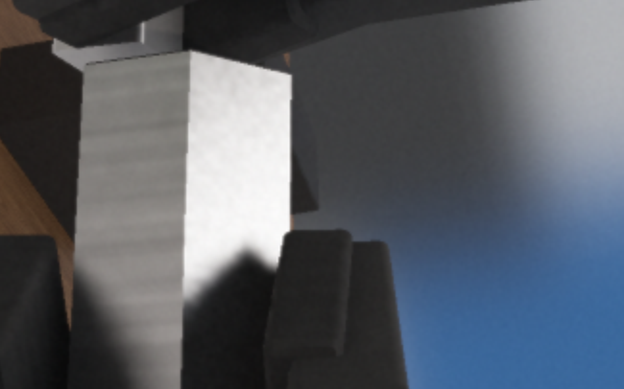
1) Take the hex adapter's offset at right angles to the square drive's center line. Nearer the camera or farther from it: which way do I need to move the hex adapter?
Farther from it.
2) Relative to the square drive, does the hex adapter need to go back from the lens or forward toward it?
Back from the lens, 2.8 mm.
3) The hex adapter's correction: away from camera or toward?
Away from the camera.
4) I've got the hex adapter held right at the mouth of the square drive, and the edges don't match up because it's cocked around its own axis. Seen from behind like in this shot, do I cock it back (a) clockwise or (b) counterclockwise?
a
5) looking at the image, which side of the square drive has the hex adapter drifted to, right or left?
right
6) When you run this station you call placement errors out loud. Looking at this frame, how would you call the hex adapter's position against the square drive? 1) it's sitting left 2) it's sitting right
2
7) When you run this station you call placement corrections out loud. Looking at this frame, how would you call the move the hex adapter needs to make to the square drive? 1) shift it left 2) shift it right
1
